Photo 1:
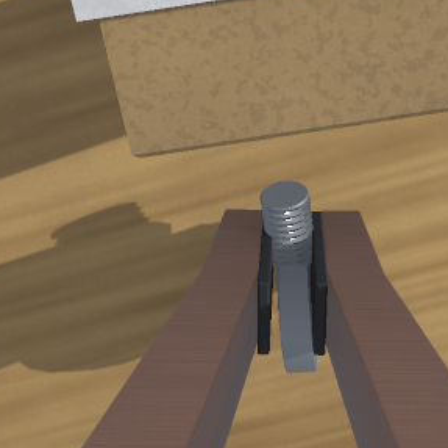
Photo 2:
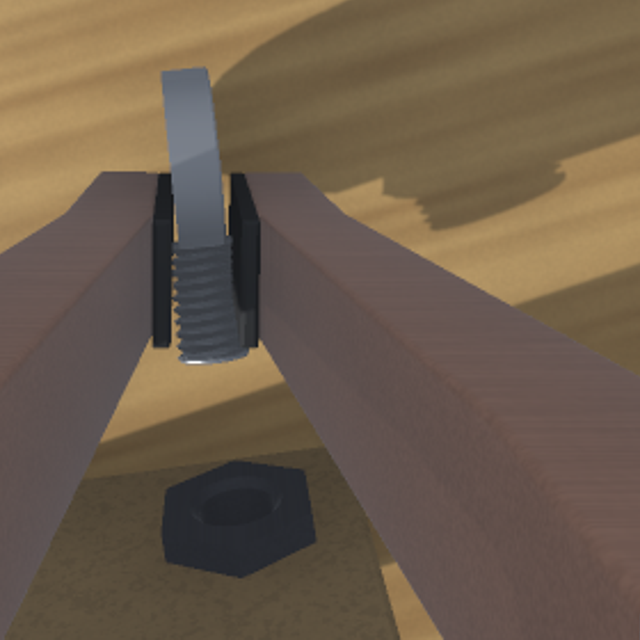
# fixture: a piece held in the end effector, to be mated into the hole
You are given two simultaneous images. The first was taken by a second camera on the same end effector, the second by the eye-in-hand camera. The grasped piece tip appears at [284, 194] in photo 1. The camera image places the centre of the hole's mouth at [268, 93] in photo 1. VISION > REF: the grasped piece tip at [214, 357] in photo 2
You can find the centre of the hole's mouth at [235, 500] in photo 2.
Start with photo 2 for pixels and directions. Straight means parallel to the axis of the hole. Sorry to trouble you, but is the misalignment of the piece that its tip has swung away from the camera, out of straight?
No
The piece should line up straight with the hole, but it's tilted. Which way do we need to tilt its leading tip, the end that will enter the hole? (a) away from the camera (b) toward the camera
a
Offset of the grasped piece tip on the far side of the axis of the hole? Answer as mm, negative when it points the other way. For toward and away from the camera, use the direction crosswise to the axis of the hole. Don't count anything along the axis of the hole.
0.0
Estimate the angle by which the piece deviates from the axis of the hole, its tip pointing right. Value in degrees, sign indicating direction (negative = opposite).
-3
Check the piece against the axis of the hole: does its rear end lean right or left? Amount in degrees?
right, 3°
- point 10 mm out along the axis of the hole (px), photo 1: [276, 144]
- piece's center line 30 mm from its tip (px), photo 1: [298, 306]
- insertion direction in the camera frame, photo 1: [-0.14, -0.93, -0.34]
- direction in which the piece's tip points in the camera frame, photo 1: [-0.10, -0.85, -0.51]
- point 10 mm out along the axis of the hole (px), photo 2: [225, 430]
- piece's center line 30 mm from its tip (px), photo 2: [190, 135]
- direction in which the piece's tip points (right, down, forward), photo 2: [0.11, 0.99, -0.08]
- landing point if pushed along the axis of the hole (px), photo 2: [236, 500]
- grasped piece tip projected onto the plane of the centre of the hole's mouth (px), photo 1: [268, 93]
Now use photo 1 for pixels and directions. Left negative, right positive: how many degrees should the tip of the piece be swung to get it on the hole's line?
-2°
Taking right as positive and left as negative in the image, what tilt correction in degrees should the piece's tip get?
-2°
